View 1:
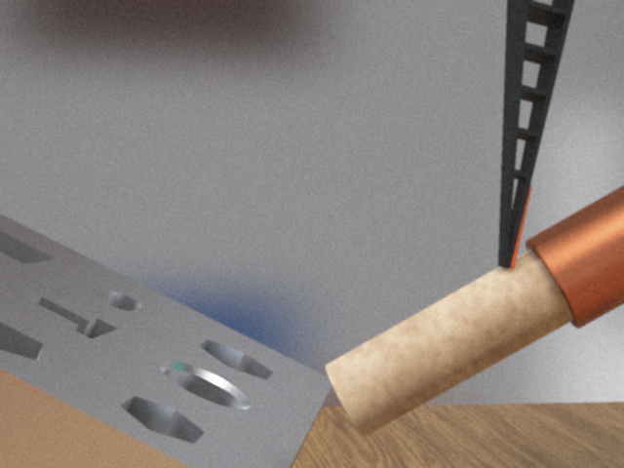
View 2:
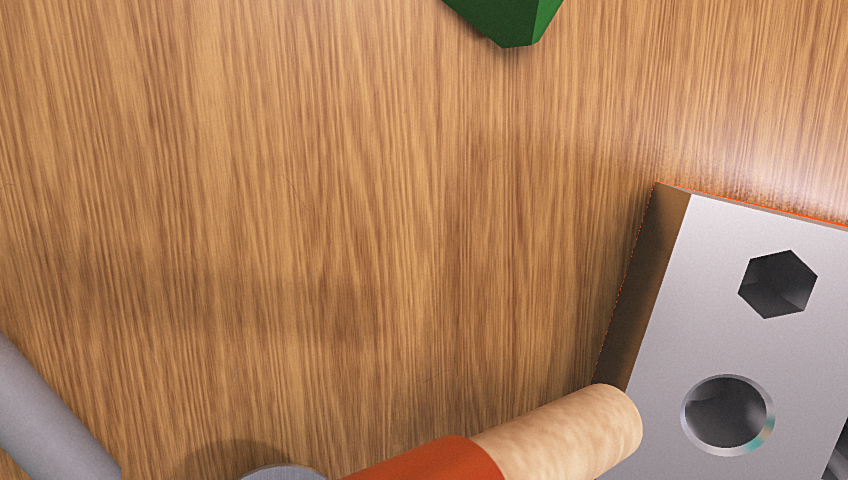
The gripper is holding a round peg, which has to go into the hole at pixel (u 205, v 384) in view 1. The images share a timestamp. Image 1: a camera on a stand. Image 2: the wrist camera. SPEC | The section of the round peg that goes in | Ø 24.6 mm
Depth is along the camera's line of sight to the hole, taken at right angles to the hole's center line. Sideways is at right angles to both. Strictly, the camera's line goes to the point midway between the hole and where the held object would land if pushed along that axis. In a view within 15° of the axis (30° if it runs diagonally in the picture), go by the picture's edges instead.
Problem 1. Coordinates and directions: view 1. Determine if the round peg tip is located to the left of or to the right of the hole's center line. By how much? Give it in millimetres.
right, 40.3 mm
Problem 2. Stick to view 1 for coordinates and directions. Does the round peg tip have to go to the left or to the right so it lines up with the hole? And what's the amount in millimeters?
left, 40.3 mm
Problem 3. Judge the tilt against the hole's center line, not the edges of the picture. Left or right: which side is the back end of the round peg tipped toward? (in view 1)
Right
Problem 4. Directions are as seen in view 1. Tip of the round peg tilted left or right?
Left
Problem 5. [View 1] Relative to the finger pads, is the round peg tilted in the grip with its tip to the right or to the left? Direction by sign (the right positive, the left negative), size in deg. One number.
-45
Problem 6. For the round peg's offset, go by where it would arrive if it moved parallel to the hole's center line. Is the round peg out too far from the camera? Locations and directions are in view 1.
Yes
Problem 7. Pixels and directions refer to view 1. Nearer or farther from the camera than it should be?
farther
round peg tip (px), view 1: (345, 400)
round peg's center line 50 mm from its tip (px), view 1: (489, 319)
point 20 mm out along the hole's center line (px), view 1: (233, 325)
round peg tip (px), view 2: (606, 420)
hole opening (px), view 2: (727, 415)
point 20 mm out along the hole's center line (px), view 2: (748, 446)
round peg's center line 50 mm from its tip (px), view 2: (517, 469)
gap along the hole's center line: 12.8 mm
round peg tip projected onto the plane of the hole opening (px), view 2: (602, 403)
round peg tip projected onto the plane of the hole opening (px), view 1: (327, 437)
